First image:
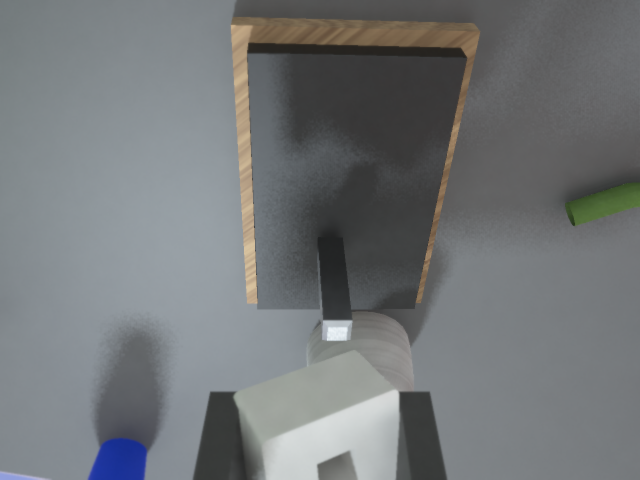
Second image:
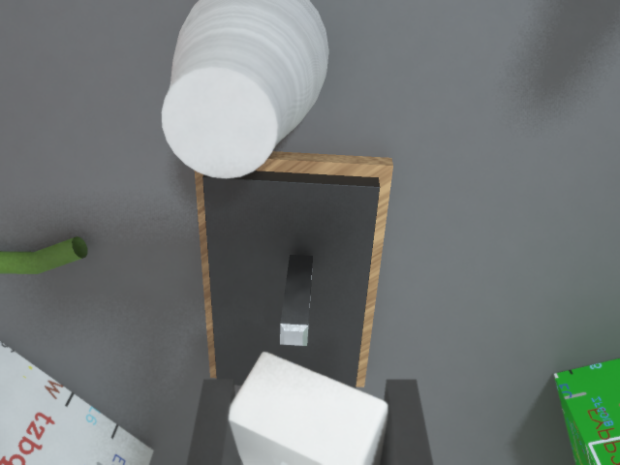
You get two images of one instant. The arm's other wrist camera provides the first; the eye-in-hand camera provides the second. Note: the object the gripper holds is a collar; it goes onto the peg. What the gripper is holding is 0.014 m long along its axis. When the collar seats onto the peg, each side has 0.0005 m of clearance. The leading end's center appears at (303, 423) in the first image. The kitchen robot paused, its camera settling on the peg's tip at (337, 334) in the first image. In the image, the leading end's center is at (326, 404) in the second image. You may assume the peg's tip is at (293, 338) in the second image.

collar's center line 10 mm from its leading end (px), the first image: (328, 458)
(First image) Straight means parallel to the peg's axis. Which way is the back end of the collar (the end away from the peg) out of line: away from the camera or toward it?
Toward it
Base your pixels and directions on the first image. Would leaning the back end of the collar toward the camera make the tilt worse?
Yes
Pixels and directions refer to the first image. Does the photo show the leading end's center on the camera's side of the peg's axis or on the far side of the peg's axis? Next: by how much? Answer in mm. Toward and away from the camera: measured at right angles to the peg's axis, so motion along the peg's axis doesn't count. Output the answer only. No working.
1.3 mm to the far side
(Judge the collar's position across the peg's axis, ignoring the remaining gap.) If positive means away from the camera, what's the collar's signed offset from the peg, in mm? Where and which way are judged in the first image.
+1.3 mm
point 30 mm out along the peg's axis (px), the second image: (281, 457)
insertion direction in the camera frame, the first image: [-0.04, -0.64, 0.77]
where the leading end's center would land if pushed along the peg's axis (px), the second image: (327, 333)
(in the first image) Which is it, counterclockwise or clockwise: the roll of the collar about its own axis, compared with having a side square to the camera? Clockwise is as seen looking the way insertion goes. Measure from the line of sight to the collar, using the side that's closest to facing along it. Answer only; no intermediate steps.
clockwise
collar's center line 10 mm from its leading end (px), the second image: (302, 453)
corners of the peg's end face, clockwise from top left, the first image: (328, 327), (347, 327), (346, 340), (327, 340)
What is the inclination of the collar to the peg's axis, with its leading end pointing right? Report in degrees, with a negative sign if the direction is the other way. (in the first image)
-24
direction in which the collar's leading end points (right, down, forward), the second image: [0.44, -0.69, 0.58]
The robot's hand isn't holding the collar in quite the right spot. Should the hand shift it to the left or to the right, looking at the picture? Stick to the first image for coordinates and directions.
It should shift it to the right.
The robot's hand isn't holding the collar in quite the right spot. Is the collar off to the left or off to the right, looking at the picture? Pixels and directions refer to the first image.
It's off to the left.
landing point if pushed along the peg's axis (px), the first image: (301, 340)
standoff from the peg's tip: 19.6 mm
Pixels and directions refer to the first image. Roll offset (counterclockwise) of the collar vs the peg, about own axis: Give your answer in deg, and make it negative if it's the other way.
2
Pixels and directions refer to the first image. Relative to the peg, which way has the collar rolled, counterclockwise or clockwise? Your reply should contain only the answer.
counterclockwise
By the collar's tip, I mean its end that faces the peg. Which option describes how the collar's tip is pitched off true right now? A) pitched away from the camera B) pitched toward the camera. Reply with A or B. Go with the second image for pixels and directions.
B
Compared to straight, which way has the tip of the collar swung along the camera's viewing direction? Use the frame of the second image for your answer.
Toward the camera
